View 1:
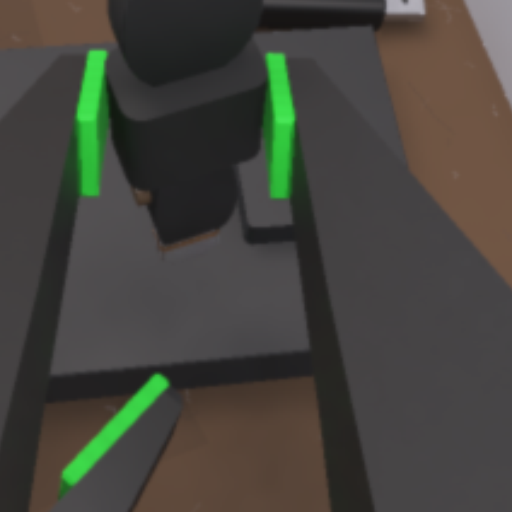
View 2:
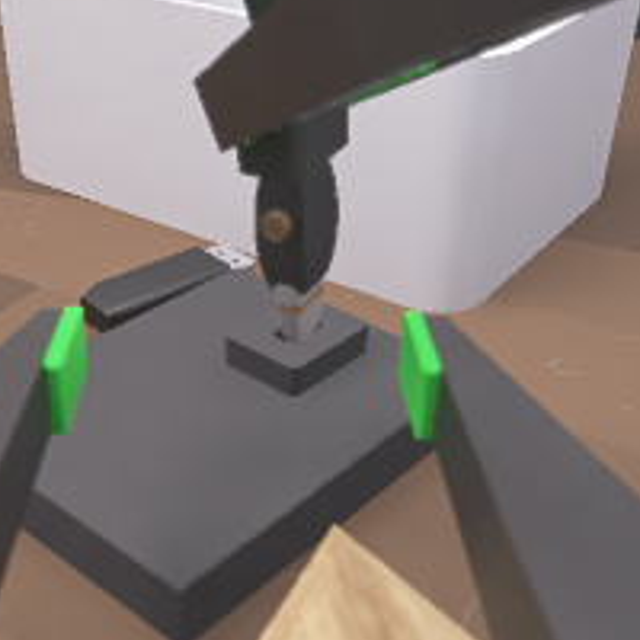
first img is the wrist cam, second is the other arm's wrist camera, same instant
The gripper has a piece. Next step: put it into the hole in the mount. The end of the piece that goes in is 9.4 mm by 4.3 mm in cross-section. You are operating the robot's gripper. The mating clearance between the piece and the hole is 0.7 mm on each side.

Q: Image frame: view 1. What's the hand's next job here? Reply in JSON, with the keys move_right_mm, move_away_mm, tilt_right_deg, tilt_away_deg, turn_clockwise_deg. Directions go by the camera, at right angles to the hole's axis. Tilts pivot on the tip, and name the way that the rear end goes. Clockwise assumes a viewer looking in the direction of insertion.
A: {"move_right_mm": 16.7, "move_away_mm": 30.1, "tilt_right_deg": 4, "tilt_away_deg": -1, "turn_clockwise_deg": 13}
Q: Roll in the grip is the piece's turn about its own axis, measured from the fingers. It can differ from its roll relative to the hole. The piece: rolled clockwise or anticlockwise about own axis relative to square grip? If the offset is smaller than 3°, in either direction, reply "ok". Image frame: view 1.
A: Anticlockwise
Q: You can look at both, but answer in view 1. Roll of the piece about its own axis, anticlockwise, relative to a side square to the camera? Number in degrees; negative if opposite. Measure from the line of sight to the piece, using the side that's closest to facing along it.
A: 20
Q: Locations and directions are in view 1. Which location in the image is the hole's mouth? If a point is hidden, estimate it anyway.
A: [307, 174]
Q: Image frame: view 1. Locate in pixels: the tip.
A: [186, 252]
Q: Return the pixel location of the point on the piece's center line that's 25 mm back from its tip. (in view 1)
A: [186, 168]
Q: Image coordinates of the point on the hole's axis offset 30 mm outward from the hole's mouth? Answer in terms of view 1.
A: [335, 82]
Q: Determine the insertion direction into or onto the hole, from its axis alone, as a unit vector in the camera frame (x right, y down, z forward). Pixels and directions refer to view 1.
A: [-0.07, 0.52, 0.85]
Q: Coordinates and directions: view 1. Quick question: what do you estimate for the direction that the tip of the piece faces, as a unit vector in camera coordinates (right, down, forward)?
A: [-0.01, 0.54, 0.84]
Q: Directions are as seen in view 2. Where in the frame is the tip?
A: [301, 335]
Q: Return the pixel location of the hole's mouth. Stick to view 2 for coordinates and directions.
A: [297, 328]
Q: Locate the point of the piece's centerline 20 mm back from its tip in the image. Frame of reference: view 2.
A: [297, 228]
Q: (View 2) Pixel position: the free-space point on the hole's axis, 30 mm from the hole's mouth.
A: [301, 193]
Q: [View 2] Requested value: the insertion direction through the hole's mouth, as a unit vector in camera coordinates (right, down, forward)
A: [0.00, 0.83, 0.56]
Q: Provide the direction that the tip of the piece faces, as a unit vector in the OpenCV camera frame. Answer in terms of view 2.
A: [0.06, 0.82, 0.58]
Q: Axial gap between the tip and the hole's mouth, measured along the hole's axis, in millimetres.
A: 19 mm
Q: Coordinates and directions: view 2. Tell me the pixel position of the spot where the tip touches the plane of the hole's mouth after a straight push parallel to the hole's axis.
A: [298, 427]
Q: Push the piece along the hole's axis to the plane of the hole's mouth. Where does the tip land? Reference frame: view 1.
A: [179, 302]
